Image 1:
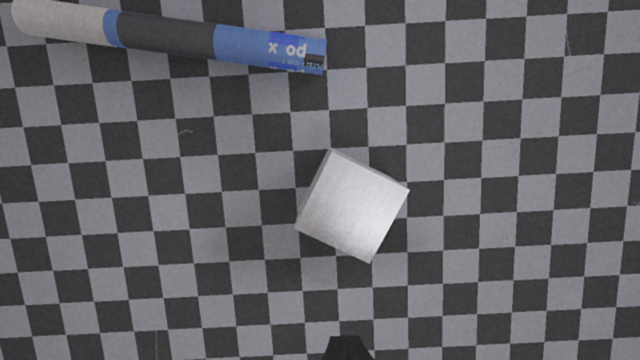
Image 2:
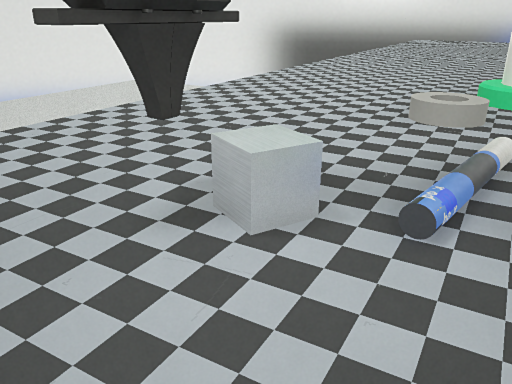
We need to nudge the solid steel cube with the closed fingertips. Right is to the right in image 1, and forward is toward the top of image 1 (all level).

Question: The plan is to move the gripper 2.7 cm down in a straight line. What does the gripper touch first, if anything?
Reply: Nothing
